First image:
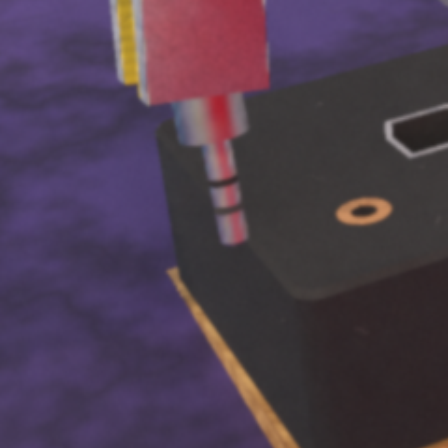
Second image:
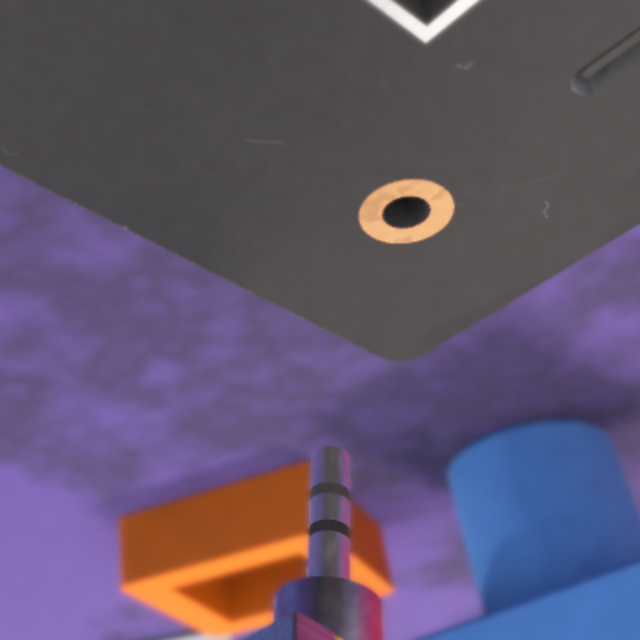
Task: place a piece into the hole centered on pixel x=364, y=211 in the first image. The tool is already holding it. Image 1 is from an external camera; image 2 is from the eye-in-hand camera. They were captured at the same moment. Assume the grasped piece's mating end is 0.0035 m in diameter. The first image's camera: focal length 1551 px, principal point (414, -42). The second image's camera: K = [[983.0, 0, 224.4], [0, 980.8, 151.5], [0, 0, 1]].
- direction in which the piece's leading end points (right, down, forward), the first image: [0.17, 0.97, 0.16]
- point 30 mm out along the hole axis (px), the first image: (338, 4)
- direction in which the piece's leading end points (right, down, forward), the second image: [0.10, -0.62, 0.78]
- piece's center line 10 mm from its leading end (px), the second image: (329, 556)
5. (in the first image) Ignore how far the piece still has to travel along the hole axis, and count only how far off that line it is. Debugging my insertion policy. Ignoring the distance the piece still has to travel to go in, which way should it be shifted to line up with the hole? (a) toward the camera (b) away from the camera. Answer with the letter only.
b
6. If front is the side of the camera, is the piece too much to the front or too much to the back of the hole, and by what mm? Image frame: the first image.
Too much to the front, 17.7 mm.
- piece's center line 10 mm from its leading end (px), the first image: (220, 165)
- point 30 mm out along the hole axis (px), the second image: (489, 604)
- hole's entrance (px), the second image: (406, 212)
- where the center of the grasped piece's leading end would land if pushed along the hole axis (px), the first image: (243, 294)
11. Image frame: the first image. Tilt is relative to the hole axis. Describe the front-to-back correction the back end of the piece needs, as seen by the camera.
Leaning toward the camera
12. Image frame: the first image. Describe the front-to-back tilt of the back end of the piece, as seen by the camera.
Leaning away from the camera
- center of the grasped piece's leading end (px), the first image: (235, 242)
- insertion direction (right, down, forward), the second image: [-0.03, -0.70, 0.72]
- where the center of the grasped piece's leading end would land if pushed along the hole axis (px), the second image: (322, 382)
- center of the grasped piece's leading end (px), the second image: (330, 452)
